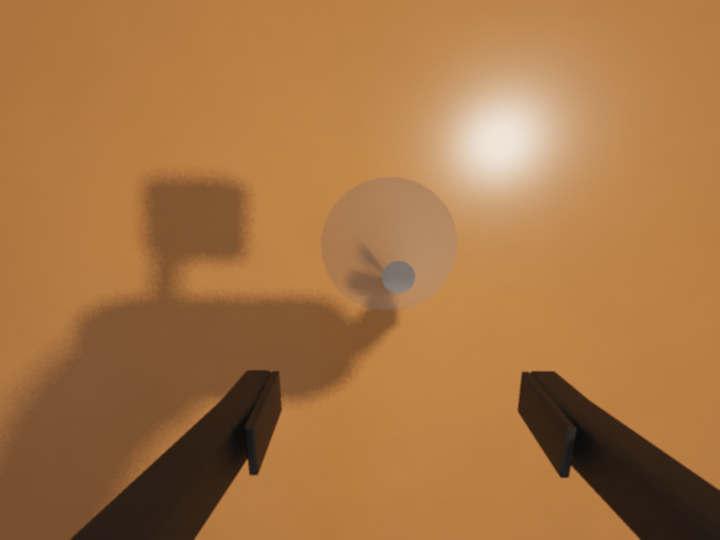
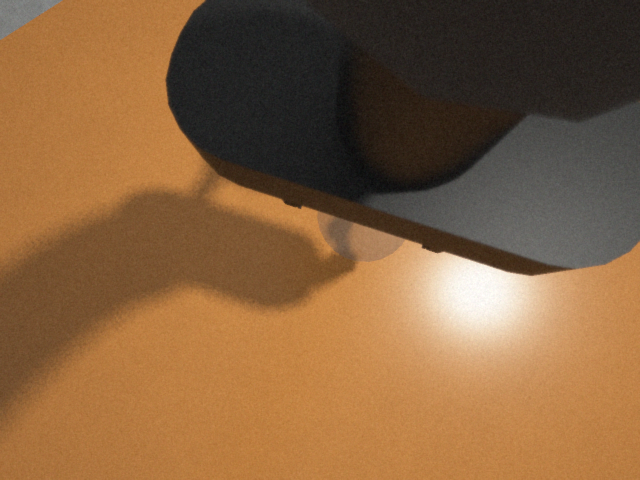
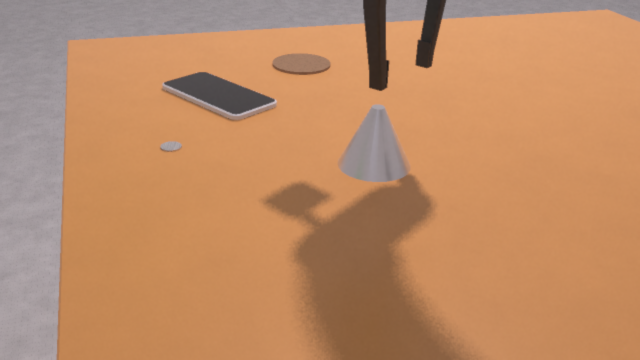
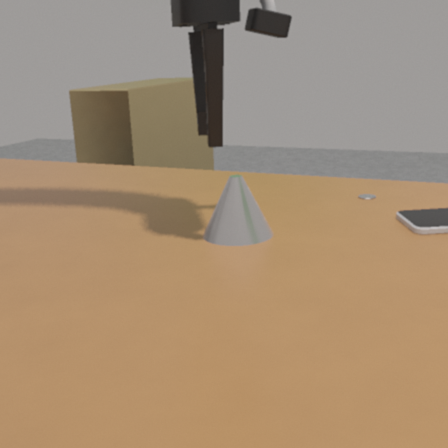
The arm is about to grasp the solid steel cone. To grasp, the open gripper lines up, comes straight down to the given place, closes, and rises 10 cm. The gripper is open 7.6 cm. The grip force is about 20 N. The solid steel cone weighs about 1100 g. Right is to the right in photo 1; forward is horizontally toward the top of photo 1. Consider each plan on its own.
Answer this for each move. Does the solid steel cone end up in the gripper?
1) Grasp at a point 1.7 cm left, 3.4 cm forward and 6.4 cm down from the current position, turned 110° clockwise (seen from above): No.
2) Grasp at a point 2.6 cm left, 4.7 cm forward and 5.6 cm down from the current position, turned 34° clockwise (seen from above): No.
